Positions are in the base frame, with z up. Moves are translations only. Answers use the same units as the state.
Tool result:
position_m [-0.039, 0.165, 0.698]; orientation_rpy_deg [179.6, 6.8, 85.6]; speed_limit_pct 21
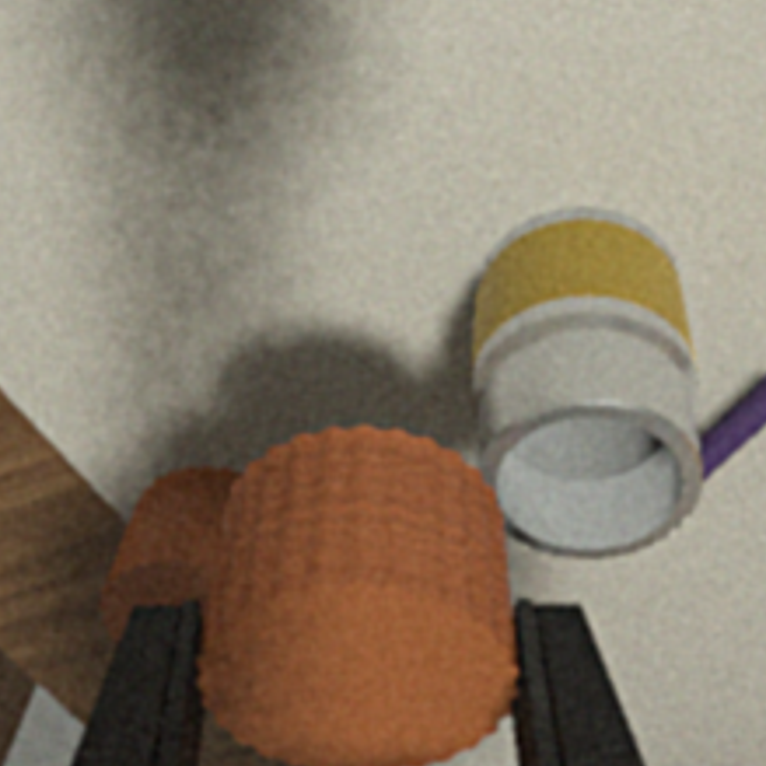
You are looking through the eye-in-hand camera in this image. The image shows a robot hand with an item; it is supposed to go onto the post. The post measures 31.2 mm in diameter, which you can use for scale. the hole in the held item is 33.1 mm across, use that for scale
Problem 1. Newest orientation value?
[179.6, 6.8, 85.6]
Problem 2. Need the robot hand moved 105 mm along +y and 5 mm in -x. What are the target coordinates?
[-0.044, 0.270, 0.698]
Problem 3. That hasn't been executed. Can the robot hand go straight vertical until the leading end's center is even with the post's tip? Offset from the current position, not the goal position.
[0.000, 0.000, -0.008]
